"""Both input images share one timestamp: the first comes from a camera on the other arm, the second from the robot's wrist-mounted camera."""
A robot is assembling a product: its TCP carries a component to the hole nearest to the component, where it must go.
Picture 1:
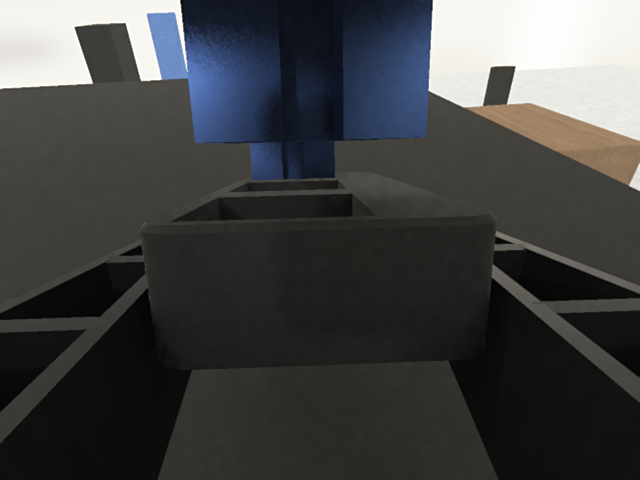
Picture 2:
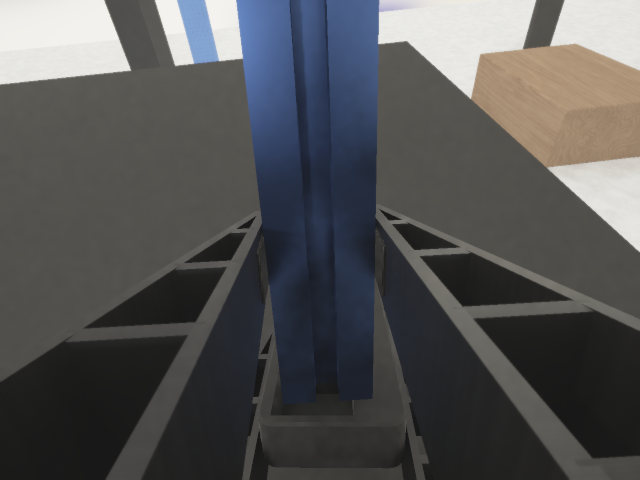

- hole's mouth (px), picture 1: (280, 204)
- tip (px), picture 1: (305, 141)
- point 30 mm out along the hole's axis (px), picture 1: (271, 25)
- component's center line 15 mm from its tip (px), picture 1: (302, 42)
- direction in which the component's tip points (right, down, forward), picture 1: [0.02, 0.96, 0.26]
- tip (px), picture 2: (325, 369)
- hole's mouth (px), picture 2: (314, 384)
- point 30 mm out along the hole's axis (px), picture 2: (309, 320)
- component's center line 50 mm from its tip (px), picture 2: (319, 247)
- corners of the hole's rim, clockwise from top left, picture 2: (281, 358), (351, 358), (354, 415), (270, 415)
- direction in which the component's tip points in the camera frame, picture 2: [0.05, 0.91, 0.41]
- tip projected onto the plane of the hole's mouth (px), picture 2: (326, 392)
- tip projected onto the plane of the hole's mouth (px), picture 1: (308, 207)
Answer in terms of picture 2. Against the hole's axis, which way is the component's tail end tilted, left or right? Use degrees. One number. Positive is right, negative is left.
0
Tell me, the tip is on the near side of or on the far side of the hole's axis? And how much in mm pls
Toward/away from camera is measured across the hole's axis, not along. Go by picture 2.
near side, 5 mm
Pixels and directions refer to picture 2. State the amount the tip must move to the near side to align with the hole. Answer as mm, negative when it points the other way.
-5
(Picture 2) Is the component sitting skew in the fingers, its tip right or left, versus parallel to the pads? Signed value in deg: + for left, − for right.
0
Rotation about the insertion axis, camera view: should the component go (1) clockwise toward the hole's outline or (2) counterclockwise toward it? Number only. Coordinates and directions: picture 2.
1
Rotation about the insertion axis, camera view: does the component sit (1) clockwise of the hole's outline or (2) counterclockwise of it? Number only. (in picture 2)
2
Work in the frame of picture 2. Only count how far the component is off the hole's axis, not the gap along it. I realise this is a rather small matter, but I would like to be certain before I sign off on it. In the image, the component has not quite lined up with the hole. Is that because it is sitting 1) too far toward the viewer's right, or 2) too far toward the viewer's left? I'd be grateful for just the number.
1
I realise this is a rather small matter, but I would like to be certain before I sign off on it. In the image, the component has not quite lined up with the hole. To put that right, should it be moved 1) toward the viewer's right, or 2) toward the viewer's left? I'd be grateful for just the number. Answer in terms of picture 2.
2
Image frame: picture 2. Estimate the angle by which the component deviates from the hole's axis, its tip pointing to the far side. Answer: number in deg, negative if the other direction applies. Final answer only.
1
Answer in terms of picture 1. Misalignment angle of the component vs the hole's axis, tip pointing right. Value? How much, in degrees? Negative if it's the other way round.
0
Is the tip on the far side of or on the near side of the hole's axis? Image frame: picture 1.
near side
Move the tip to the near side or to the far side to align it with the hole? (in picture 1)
far side
